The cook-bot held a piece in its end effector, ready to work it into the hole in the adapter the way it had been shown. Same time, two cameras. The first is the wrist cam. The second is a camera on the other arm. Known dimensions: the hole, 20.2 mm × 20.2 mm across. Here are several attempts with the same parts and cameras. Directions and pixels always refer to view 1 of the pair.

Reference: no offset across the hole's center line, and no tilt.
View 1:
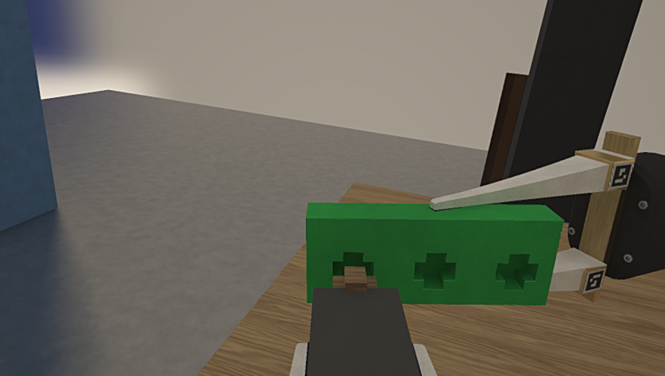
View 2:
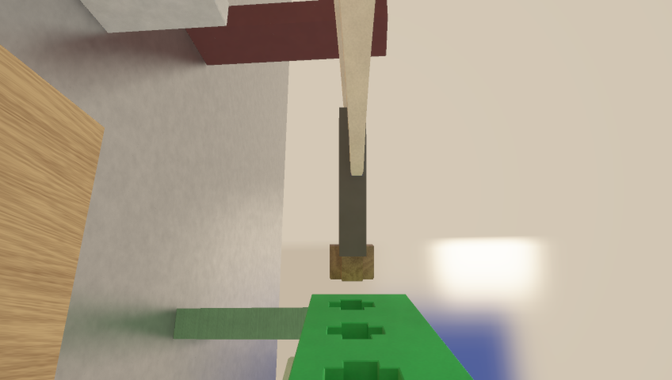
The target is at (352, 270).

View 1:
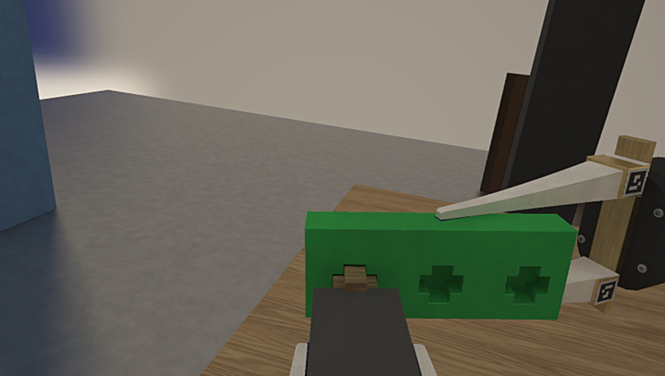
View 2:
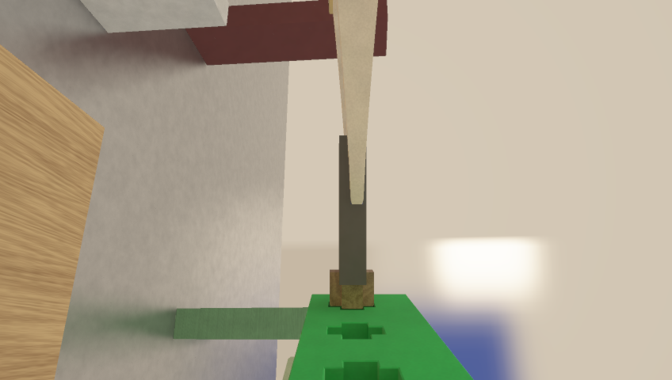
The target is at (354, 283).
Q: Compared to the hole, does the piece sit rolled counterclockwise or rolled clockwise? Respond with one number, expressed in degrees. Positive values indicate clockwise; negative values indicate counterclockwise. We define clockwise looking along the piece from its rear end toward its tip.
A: 0

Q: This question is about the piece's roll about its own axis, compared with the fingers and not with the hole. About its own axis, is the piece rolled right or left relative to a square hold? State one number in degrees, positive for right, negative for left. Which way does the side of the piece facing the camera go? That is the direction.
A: 0

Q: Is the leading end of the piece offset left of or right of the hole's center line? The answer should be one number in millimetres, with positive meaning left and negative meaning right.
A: 0.2

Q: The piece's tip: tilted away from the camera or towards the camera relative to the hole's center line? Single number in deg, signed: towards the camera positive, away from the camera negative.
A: 0

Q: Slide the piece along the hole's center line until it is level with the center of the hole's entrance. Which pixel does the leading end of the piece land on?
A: (353, 283)

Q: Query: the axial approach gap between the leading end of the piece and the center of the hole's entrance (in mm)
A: 0.2 mm

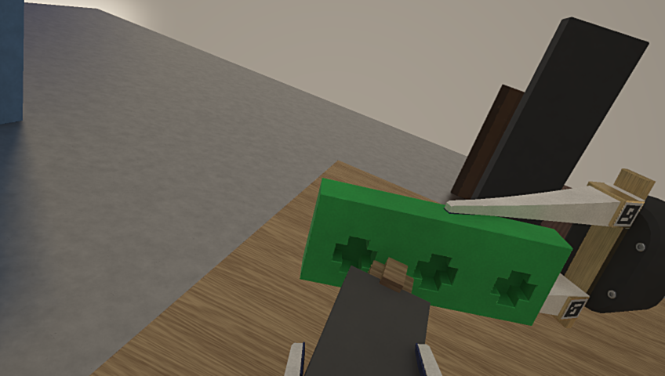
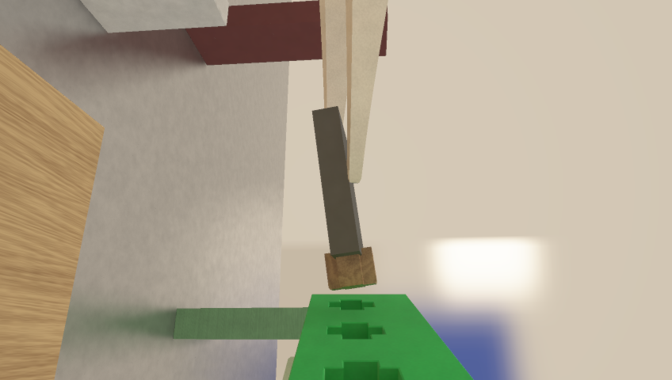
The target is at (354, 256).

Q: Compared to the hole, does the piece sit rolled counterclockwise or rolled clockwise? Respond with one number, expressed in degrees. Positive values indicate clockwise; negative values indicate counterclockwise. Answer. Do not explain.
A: 6

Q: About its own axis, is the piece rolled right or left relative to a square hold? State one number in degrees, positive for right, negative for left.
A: 18

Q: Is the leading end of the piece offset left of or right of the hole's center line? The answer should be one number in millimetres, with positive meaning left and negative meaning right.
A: -15.4

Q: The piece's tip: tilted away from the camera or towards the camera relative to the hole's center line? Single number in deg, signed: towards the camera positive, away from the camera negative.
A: 2

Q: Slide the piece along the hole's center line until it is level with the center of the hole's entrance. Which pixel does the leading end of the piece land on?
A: (387, 262)

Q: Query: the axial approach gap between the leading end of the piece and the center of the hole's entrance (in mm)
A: 10.8 mm
